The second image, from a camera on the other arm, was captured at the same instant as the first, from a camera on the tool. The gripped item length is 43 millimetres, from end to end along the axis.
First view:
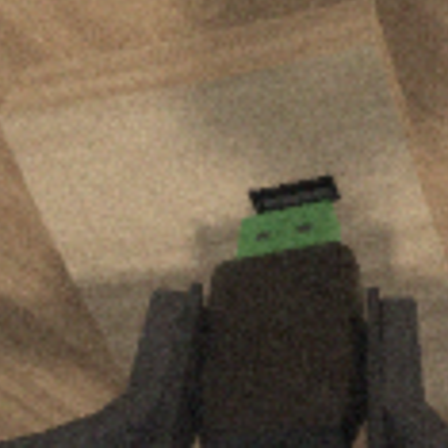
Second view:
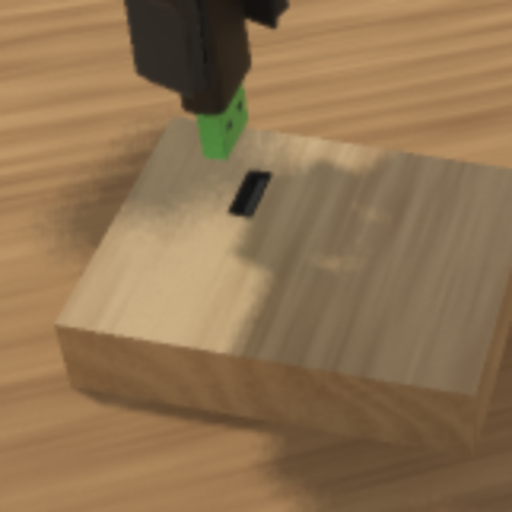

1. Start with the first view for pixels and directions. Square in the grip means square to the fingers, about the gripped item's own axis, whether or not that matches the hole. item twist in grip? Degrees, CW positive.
-15°
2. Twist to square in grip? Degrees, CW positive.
+15°
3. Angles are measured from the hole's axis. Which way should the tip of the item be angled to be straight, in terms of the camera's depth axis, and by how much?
Toward the camera, 2°
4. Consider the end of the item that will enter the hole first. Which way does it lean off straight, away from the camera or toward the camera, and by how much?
Away from the camera, 2°
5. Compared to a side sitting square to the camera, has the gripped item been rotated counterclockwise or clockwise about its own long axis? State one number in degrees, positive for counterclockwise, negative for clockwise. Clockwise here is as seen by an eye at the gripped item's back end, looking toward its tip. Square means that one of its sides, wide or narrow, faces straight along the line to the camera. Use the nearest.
20
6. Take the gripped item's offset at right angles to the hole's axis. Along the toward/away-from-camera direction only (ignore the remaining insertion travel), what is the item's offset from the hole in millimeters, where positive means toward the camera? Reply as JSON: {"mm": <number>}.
{"mm": 3.9}
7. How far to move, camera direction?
3.9 mm away from the camera.
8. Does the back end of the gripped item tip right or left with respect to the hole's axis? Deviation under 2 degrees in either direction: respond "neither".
neither
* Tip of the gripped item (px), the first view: x=290, y=221
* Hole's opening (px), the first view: x=294, y=196
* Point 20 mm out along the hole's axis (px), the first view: x=287, y=281
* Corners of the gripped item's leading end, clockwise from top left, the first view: x=240, y=216, x=330, y=198, x=340, y=225, x=251, y=242
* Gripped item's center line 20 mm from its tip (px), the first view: x=284, y=313
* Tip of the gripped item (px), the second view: x=226, y=138
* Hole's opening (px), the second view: x=250, y=193
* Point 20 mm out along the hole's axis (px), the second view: x=239, y=111
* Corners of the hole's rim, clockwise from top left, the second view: x=248, y=168, x=273, y=172, x=252, y=218, x=225, y=214
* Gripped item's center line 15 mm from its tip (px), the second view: x=215, y=73
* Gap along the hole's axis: 11.8 mm
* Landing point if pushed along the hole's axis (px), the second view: x=232, y=186
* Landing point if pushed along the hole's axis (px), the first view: x=294, y=174
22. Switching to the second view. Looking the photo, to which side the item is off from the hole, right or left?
Left
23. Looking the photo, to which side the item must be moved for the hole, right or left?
Right
